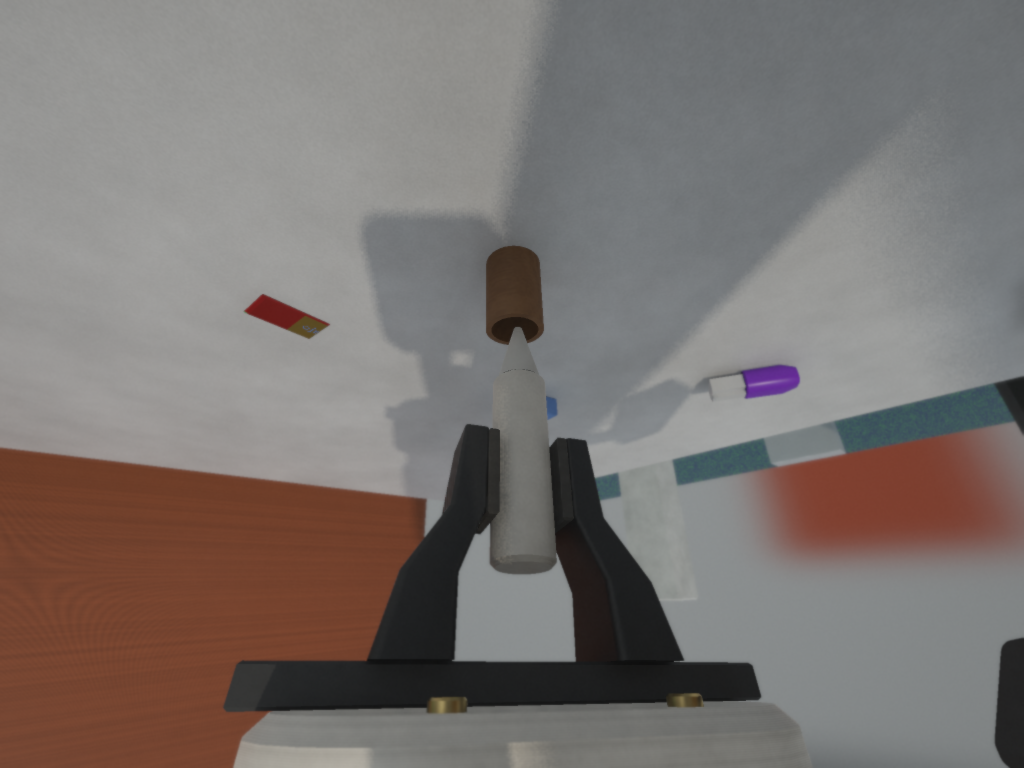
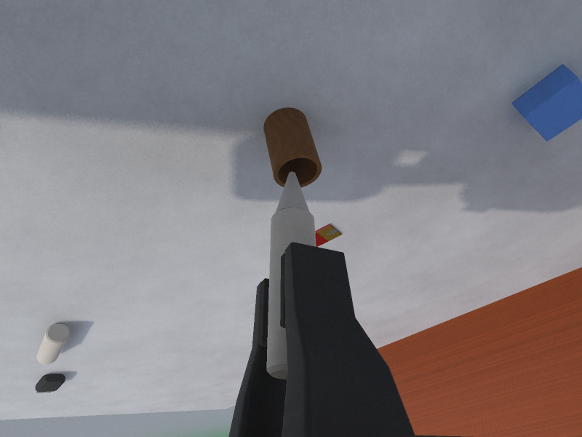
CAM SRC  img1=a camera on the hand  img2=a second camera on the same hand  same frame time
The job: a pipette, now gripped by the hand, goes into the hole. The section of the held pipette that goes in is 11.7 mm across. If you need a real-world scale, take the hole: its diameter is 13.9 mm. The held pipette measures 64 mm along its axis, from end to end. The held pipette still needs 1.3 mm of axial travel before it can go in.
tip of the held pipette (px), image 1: [517, 329]
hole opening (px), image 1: [514, 330]
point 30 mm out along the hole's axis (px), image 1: [517, 426]
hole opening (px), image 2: [297, 172]
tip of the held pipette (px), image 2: [292, 173]
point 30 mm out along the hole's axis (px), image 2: [317, 245]
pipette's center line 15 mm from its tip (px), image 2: [292, 208]
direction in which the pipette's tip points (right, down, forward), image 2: [-0.01, -0.81, 0.58]
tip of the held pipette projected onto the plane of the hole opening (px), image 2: [291, 171]
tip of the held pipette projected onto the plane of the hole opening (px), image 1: [517, 325]
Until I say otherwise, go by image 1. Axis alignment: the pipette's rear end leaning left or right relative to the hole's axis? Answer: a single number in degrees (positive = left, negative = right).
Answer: 0.5
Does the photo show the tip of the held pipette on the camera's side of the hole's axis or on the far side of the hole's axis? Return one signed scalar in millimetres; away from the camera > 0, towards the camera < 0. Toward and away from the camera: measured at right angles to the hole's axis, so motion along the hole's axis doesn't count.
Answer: -2
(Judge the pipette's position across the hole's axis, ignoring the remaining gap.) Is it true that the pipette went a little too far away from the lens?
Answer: No
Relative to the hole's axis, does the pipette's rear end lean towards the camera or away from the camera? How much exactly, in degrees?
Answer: 10.1 degrees towards
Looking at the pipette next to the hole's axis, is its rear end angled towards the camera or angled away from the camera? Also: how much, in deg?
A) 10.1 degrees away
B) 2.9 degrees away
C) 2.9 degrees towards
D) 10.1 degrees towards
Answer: D
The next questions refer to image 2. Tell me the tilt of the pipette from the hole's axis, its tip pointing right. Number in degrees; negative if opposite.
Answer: 9.9
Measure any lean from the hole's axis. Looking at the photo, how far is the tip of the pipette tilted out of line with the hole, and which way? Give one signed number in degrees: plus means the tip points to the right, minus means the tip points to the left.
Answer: 9.9°
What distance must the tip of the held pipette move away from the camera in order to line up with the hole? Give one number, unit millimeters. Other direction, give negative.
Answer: 1
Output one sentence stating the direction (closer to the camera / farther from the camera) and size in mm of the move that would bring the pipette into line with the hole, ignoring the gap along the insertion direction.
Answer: Move it 1 mm farther from the camera.
